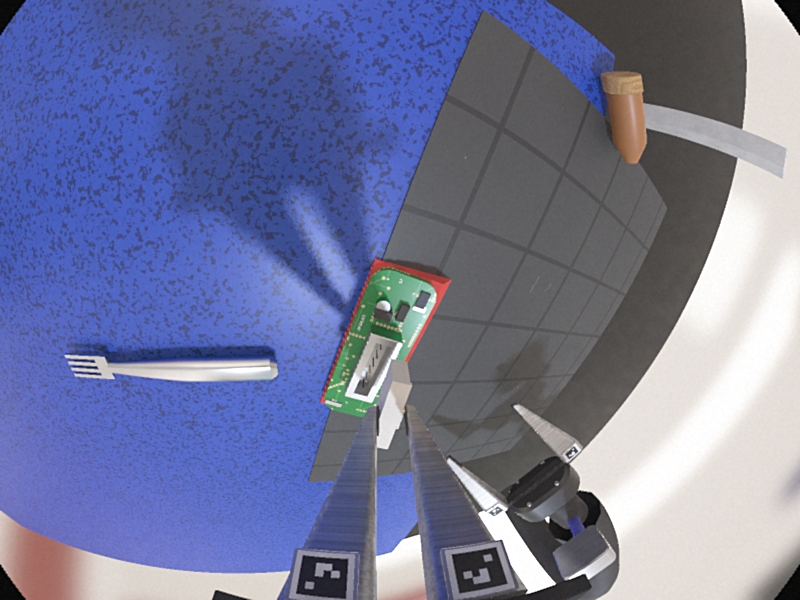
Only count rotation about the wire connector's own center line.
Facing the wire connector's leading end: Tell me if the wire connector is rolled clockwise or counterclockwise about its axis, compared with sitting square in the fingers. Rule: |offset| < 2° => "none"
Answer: counterclockwise
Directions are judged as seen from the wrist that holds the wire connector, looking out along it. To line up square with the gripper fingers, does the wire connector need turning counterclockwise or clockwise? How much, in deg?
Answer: counterclockwise, 17°
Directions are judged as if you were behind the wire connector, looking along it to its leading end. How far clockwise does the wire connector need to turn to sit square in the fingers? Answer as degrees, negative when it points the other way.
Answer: -17
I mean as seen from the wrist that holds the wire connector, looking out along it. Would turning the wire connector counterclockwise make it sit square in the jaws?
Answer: yes
